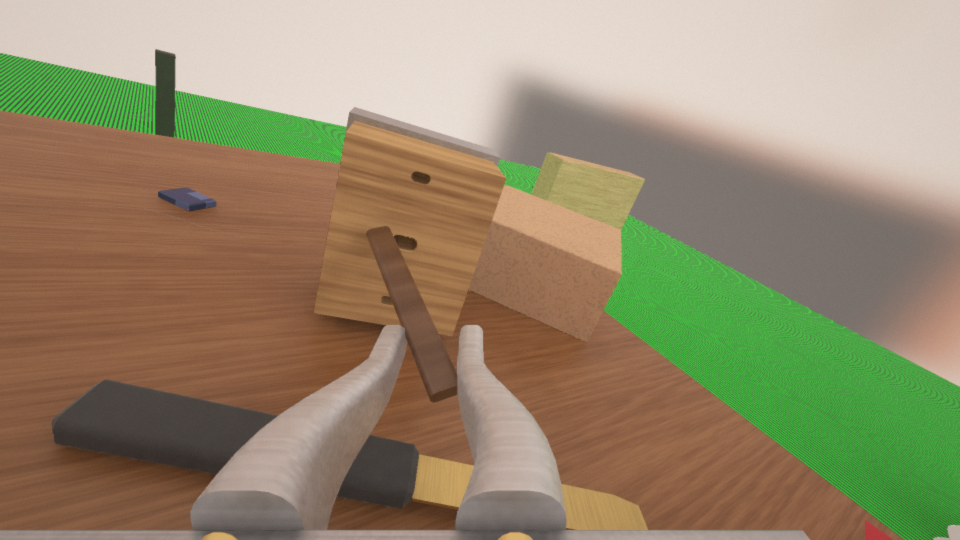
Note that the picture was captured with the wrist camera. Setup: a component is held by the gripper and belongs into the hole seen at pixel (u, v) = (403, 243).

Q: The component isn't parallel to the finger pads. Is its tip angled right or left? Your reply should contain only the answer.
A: left
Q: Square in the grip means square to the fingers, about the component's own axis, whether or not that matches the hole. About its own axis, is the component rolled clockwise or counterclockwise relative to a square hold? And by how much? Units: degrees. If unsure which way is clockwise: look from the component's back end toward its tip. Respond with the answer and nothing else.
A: clockwise, 4 degrees
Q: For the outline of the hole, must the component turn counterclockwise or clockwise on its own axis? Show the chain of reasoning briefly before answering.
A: Across its tip, its midline runs from (366, 234) to (390, 229)
Matched to the hole, that would run from (366, 231) to (390, 233)
So it's rolled about 19° counterclockwise
So: clockwise
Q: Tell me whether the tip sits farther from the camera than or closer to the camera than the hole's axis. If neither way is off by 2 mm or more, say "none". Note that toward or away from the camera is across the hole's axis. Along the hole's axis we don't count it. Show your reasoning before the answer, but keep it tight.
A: Tip at (378, 232), hole at (403, 243)
Gap along the axis ≈ 1.5 mm
Pushed straight in, it lands at (378, 230)
Its miss has a component of 10.2 px closer to the camera
Scale that way ≈ 2.54 px/mm
Offset = 10.2 / 2.54 = 4.0 mm
So: closer
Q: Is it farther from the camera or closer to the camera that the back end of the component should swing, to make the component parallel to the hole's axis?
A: closer
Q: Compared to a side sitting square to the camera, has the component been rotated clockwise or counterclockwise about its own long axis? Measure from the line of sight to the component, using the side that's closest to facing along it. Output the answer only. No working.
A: clockwise
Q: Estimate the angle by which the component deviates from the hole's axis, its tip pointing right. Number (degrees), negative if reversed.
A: -17
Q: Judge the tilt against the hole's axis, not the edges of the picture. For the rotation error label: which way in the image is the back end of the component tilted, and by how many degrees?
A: Right, 17°
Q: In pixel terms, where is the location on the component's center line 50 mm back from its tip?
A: (421, 333)
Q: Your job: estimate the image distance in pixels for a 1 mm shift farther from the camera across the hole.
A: 2.5
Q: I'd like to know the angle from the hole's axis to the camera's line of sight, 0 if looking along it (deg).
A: 23 degrees
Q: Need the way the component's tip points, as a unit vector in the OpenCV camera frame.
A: [-0.40, -0.62, 0.67]
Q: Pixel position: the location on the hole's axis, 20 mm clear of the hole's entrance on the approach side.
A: (403, 267)
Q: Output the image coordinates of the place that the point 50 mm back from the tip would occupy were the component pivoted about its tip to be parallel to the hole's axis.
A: (366, 306)
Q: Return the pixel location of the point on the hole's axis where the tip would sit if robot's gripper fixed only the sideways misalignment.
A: (403, 244)
